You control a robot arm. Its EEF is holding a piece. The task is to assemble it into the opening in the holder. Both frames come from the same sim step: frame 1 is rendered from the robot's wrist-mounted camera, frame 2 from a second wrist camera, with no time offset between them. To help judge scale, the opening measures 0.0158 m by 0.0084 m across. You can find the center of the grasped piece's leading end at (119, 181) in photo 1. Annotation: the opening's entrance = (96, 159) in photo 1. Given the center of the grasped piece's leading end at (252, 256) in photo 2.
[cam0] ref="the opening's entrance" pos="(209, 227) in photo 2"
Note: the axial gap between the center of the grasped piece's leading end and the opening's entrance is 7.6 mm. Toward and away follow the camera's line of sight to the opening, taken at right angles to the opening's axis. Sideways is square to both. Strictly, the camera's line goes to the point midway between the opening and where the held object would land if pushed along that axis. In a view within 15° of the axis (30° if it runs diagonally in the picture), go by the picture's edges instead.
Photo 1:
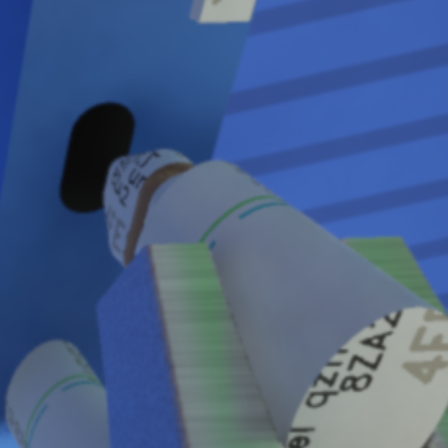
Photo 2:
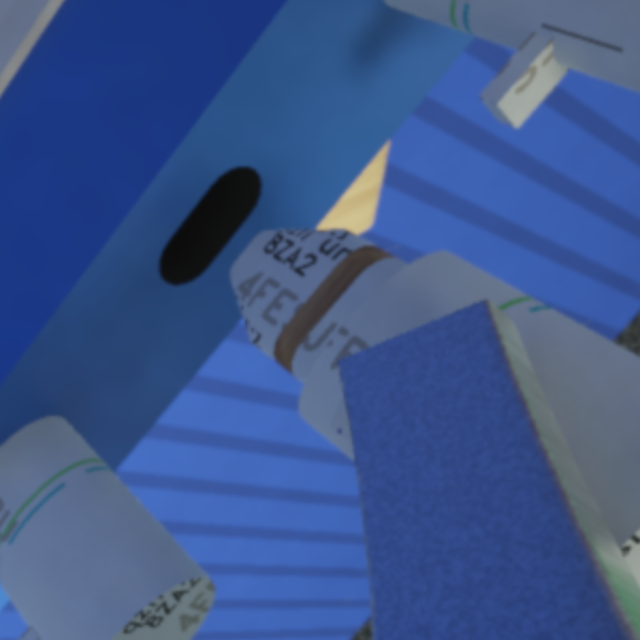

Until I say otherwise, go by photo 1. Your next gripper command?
It's lined up and straight, so slide it straight in.
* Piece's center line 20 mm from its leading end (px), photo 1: (196, 253)
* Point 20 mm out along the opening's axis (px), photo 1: (164, 223)
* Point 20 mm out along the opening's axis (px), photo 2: (330, 309)
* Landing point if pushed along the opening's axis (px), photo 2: (209, 227)
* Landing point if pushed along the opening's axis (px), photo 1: (96, 159)
